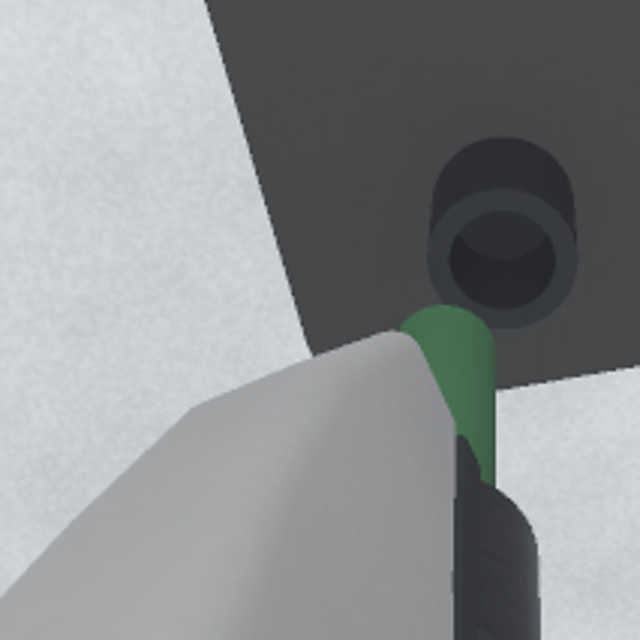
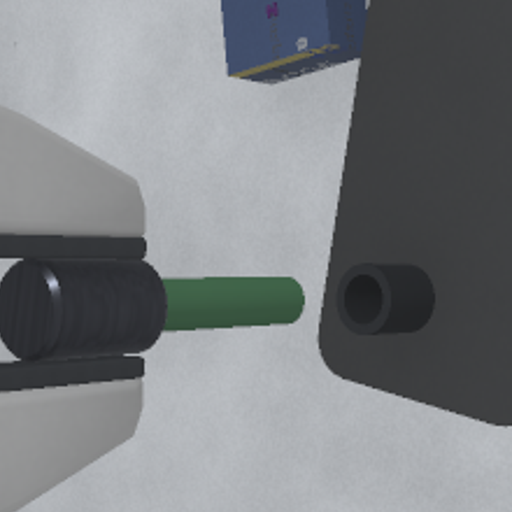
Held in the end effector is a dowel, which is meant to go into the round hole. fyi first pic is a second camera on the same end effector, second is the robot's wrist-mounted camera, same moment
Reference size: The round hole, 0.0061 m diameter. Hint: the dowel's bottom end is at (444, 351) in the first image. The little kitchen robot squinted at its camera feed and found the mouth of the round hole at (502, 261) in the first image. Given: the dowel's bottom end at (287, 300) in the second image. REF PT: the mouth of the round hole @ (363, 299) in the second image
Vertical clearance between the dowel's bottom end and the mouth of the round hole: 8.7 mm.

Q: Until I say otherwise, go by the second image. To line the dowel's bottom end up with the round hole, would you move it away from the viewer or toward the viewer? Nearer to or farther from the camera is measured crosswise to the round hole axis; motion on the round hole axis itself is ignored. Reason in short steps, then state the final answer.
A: The second image: tip at (287, 300), round hole at (363, 299)
The first image: tip at (444, 351), round hole at (502, 261)
Let g be the gap along the axis, d the offset away from the second image's camera, and s the offset downward in the second image
s ≈ 0.0 mm
In the second image it looks 8.4 mm out along the axis: 0.69 g + 0.73 d = 8.4
In the first image it looks -3.1 mm across the axis (right is positive): -0.91 d + 0.41 s = -3.1
Solving: g = 8.6 mm, d = 3.4 mm
Final answer: Toward
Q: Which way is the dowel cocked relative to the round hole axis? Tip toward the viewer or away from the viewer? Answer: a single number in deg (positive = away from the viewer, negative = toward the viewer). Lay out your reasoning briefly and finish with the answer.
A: Tip at (287, 300)
30 mm back along its center line: (29, 309)
If it were straight, that would be at (29, 304)
The difference has a component of 0.1 px toward the viewer
At about 6.96 px/mm, that's 0.1 / 6.96 = 0.0 mm
Its rear end leans asin(0.0 / 30) = 0° that way
Final answer: 0
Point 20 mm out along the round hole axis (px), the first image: (500, 438)
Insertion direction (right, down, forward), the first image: [-0.02, -0.59, 0.81]
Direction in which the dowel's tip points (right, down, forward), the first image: [-0.02, -0.60, 0.80]
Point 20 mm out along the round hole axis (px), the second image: (225, 301)
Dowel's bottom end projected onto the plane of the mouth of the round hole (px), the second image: (342, 299)
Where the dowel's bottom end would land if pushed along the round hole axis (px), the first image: (449, 281)
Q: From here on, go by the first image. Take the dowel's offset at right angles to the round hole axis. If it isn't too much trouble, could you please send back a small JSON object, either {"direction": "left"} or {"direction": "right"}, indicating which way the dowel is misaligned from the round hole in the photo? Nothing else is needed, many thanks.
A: {"direction": "left"}
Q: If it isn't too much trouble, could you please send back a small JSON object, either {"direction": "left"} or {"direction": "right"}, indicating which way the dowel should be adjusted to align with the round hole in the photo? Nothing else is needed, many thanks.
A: {"direction": "right"}
